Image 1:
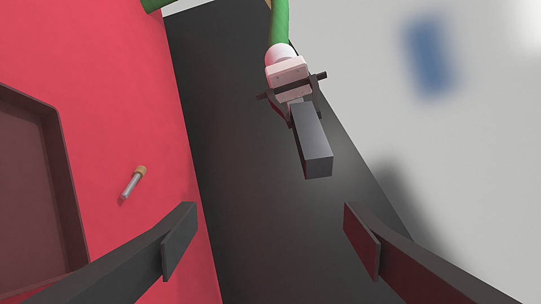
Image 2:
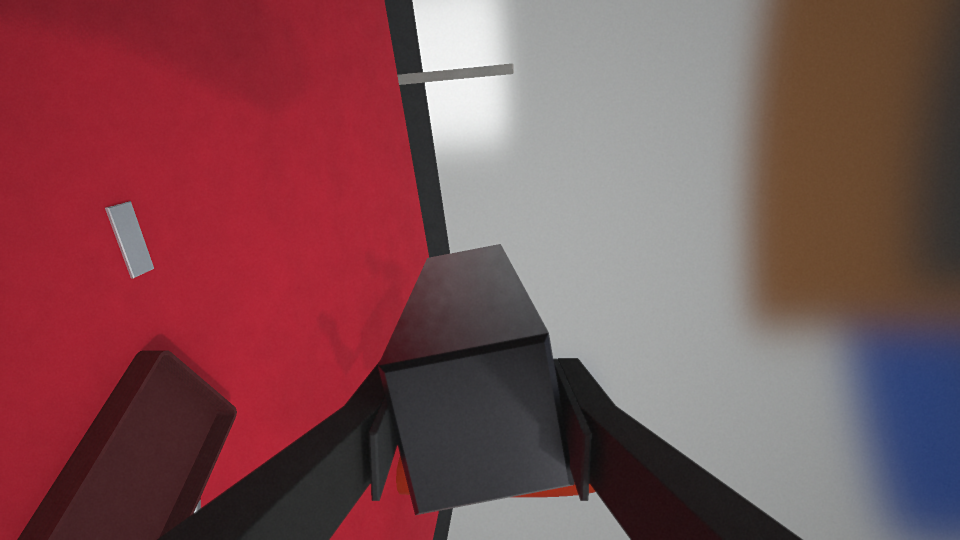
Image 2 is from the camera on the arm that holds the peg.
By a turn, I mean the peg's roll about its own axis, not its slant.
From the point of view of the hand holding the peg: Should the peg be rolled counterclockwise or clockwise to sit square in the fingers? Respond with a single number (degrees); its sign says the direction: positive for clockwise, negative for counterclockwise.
11
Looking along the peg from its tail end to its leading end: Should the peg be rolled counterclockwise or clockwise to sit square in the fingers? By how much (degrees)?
Clockwise, 11°
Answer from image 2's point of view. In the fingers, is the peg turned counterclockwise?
Yes
